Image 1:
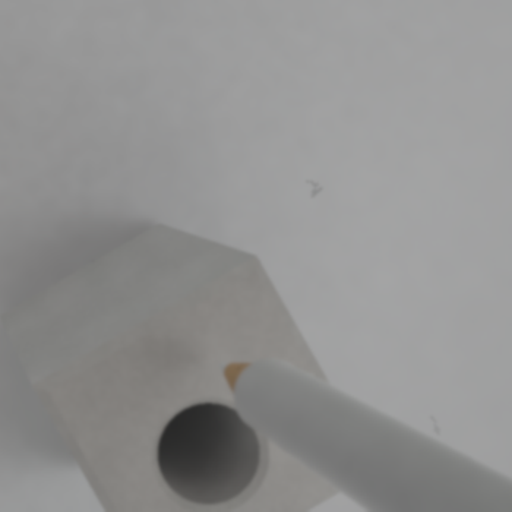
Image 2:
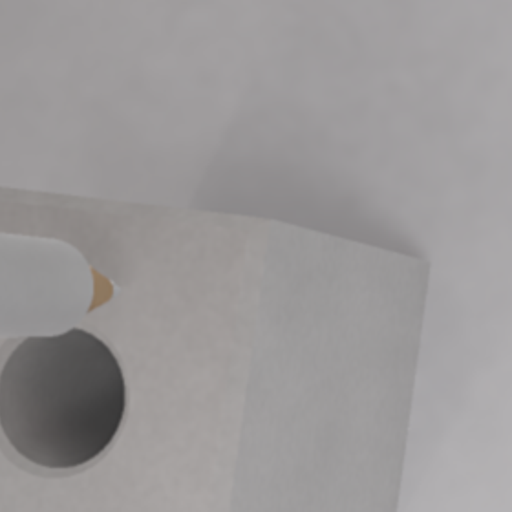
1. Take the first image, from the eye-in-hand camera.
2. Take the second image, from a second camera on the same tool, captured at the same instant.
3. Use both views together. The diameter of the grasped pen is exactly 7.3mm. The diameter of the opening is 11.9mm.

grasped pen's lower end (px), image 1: x=222, y=366
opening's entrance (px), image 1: x=210, y=455
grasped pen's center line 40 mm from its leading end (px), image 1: x=445, y=503
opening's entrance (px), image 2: x=55, y=397
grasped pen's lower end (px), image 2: x=117, y=291
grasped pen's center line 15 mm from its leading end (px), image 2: x=27, y=286
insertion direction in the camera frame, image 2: [0.22, 0.08, 0.97]
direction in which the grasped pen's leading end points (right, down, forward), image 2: [0.17, 0.04, 0.98]
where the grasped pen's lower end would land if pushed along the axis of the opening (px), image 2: x=135, y=293
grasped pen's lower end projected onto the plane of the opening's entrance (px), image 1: x=213, y=359
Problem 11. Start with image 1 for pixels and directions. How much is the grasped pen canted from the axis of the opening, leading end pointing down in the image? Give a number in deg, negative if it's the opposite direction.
0
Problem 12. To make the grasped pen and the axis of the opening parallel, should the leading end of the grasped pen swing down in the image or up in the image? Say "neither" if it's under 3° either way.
neither
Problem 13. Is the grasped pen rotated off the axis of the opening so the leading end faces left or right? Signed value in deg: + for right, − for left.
-4
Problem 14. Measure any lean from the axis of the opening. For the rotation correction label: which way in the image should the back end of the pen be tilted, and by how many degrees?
Left, 4°
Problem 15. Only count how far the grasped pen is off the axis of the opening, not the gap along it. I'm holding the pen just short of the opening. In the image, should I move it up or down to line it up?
down
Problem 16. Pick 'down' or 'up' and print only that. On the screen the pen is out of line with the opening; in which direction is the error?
up
